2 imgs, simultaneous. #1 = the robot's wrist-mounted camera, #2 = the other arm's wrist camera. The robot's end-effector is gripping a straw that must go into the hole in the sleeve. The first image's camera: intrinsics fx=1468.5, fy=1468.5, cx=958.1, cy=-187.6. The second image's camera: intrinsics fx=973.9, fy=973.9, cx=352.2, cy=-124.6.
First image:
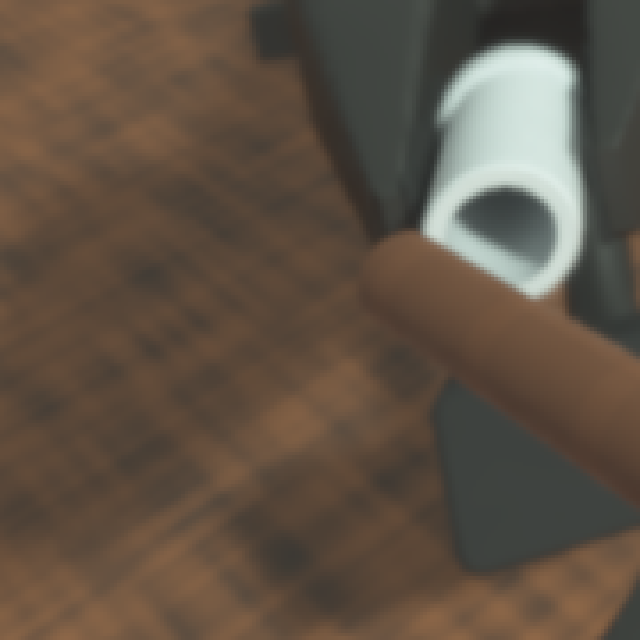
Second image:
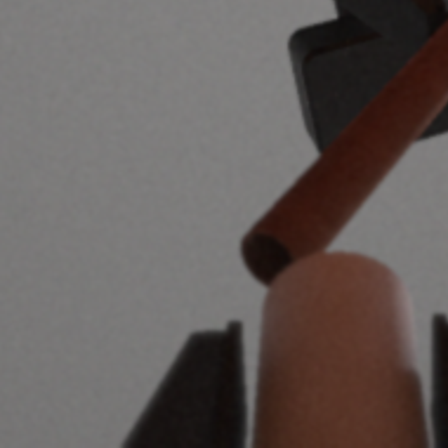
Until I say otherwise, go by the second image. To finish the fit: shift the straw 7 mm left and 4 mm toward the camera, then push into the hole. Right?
No. That move goes the wrong way. Swing the straw's back end 30° left and 4° away from the camera, pivoting on its tip. Move the straw 7 mm right and 4 mm toward the camera. Then slide it straight in.
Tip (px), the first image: [401, 277]
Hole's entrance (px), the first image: [502, 237]
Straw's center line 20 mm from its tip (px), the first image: [508, 346]
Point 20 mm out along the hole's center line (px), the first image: [490, 331]
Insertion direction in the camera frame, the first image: [-0.25, -0.14, 0.96]
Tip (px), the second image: [269, 261]
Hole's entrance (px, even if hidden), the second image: [337, 311]
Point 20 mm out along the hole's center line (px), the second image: [334, 191]
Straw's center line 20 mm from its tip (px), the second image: [353, 166]
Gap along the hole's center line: 12 mm
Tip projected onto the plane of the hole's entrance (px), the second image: [263, 341]
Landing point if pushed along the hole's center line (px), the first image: [416, 223]
